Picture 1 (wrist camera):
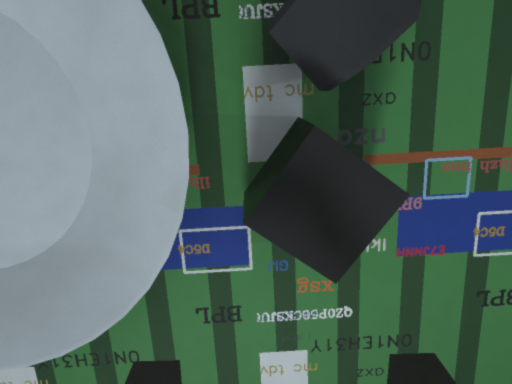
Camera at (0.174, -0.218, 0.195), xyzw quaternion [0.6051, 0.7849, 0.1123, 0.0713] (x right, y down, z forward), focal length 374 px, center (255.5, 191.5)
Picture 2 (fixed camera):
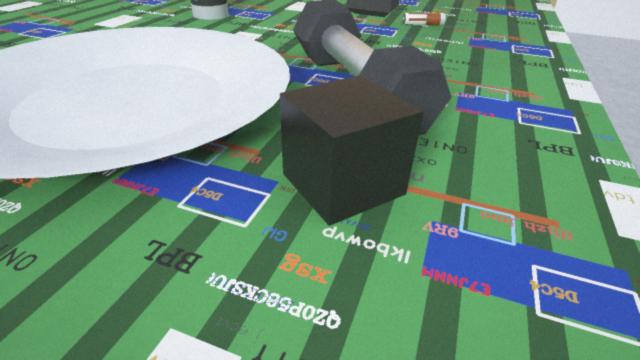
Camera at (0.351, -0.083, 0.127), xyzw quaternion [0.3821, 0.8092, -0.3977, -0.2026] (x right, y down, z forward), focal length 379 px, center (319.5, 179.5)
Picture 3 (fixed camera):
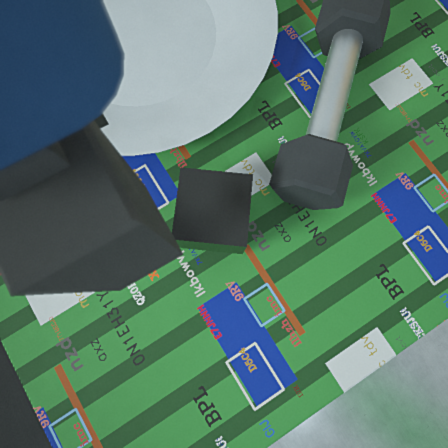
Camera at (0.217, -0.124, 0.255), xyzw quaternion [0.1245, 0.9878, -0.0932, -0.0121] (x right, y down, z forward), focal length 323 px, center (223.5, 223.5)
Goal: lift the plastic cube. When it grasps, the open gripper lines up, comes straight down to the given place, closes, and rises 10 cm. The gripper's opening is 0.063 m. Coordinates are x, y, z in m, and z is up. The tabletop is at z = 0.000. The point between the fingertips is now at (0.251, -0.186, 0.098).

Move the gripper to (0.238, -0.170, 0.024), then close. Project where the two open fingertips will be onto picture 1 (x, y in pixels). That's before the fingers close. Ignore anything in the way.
(244, 247) and (371, 244)

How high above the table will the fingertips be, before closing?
0.024 m

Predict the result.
It slips out as the fingers close.
